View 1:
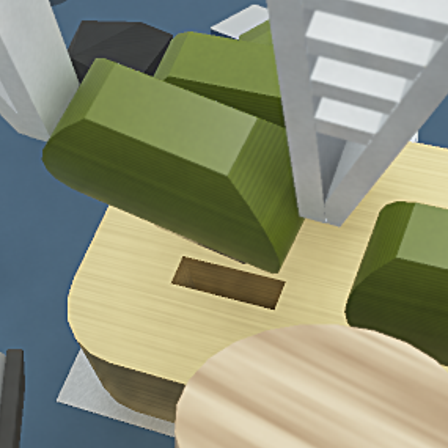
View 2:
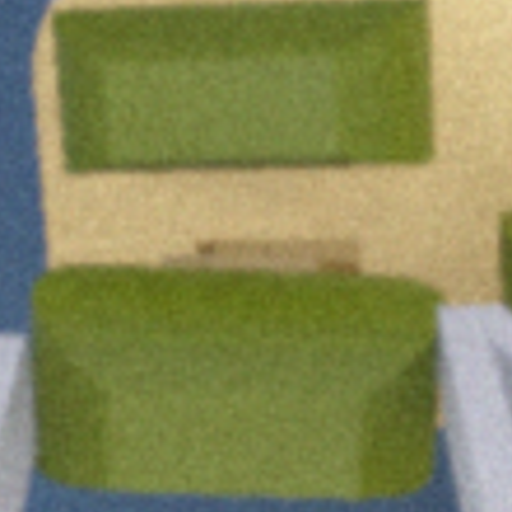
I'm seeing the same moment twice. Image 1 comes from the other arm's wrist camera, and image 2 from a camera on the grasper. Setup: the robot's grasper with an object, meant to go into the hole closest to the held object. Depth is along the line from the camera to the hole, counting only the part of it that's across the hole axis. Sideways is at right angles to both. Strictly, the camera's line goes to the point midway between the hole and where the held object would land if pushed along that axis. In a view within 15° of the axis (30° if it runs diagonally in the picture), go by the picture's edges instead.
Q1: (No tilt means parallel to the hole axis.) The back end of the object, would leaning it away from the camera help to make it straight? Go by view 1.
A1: Yes
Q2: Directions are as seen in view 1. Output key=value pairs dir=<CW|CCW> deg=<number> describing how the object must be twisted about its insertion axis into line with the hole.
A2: dir=CCW deg=6
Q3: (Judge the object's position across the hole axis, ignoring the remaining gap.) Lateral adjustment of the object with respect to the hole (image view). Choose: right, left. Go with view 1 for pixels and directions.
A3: Right
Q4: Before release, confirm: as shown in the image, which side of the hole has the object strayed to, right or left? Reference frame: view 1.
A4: Left
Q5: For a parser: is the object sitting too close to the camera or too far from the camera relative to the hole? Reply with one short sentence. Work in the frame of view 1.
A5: It is too far from the camera.
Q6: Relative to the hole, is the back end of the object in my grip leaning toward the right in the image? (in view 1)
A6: Yes
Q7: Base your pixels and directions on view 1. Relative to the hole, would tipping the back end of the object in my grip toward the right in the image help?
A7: No
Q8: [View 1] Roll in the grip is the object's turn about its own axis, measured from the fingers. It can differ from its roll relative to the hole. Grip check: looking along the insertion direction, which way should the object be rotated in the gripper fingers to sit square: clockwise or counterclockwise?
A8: Counterclockwise
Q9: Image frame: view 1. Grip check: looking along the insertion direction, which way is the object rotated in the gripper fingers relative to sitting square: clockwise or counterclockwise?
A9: Clockwise
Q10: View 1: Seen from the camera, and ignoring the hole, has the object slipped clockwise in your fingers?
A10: Yes
